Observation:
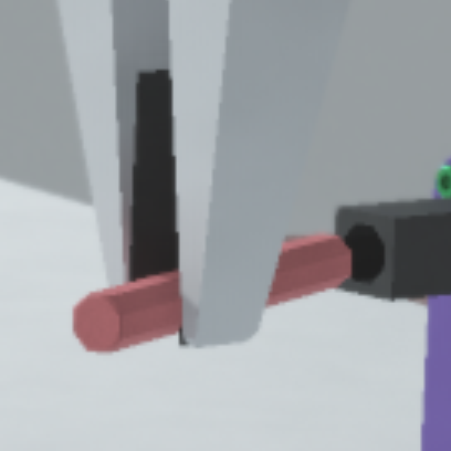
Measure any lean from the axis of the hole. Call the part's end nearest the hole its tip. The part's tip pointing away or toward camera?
away
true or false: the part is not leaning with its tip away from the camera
false
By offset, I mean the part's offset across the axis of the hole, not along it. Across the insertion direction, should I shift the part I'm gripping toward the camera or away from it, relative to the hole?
I should shift it away from the camera.
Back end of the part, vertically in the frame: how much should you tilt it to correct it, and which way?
4°, up
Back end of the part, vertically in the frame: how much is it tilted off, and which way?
4°, down
